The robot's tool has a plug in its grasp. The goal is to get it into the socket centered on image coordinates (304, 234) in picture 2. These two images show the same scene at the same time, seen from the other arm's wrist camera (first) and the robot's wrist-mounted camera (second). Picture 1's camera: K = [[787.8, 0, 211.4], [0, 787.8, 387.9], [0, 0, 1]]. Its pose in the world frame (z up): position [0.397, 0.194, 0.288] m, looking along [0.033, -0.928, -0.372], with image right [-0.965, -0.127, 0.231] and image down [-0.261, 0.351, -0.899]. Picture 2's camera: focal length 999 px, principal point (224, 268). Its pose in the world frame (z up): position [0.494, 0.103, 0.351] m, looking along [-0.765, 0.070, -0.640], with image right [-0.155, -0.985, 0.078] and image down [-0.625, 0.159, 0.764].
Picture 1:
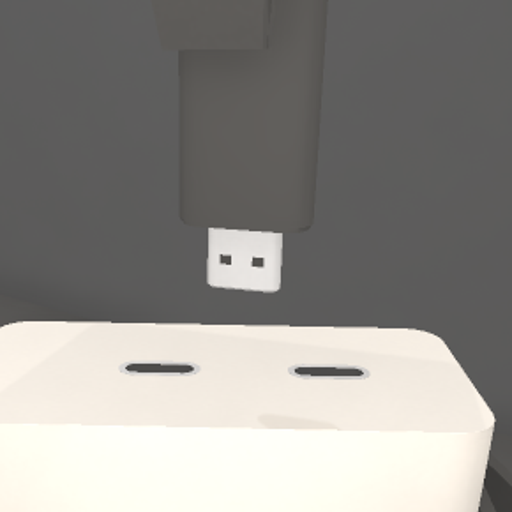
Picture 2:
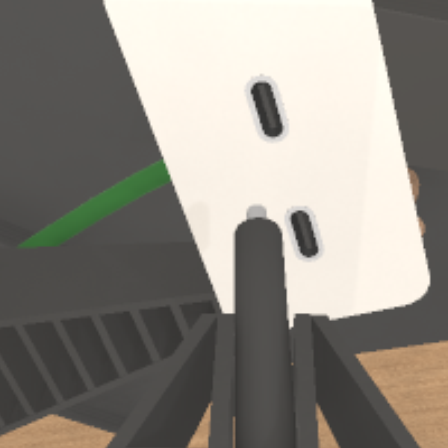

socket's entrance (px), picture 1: (328, 371)
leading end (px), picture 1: (243, 287)
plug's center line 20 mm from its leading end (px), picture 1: (249, 98)
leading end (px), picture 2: (256, 230)
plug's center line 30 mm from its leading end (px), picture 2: (263, 400)
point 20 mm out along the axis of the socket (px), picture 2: (310, 328)
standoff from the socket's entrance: 11.9 mm
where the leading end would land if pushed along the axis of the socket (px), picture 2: (256, 178)
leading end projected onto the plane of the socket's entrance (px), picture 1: (240, 383)
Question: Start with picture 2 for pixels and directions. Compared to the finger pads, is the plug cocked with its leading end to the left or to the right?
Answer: left
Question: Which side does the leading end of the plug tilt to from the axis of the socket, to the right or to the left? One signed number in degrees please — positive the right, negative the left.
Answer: -1
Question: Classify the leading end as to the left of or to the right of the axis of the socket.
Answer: left
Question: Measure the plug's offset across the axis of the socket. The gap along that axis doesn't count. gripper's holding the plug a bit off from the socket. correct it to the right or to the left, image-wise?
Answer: to the right
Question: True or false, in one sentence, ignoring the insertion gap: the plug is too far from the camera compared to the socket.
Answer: False, it is not too far from the camera.
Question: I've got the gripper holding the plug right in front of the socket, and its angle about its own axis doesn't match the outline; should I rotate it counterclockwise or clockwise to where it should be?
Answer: Rotate it 15° counterclockwise.
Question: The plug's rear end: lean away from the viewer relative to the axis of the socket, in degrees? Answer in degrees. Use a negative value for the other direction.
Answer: 0
